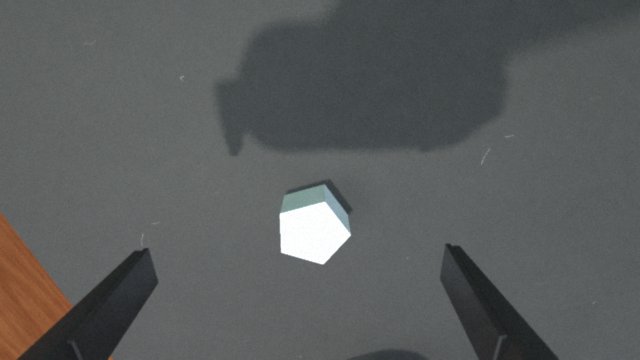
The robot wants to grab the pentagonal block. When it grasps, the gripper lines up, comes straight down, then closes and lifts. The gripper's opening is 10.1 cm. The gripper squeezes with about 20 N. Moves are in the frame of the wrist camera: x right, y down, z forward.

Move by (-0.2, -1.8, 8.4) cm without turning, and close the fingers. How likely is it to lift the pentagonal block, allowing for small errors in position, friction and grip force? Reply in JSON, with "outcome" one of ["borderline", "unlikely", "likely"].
{"outcome": "likely"}

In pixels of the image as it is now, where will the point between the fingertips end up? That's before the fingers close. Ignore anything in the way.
(303, 198)

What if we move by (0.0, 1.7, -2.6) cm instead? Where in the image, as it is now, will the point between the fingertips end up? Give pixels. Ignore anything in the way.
(290, 349)

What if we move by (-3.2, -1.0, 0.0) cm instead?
(204, 235)
